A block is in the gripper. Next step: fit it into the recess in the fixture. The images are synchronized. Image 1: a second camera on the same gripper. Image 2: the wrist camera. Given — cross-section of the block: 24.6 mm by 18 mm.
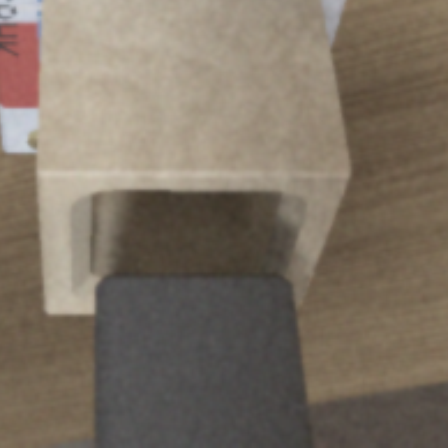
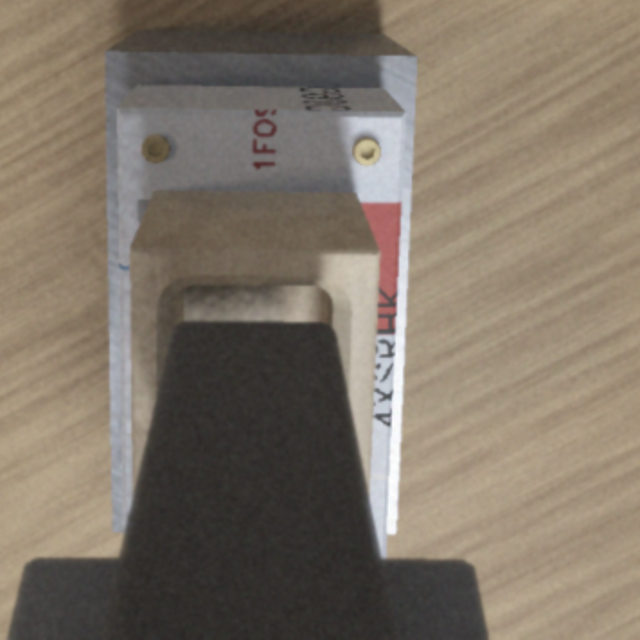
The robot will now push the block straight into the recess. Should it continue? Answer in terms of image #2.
Yes. It's lined up and straight, so push it straight in.
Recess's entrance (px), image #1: x=182, y=252
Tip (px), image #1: x=186, y=317
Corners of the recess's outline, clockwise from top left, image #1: x=91, y=199, x=289, y=199, x=259, y=298, x=90, y=298
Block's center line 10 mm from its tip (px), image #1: x=193, y=433
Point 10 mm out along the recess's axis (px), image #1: x=188, y=359
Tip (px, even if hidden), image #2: x=252, y=423
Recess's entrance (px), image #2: x=253, y=393
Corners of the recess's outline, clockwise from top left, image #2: x=173, y=291, x=335, y=292, x=329, y=491, x=173, y=490
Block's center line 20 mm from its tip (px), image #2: x=250, y=544
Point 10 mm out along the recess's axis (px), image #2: x=252, y=440
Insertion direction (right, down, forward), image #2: [-0.02, -0.17, 0.98]
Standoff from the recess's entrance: 6.3 mm
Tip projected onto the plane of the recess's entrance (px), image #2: x=253, y=394
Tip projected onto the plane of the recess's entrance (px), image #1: x=182, y=252
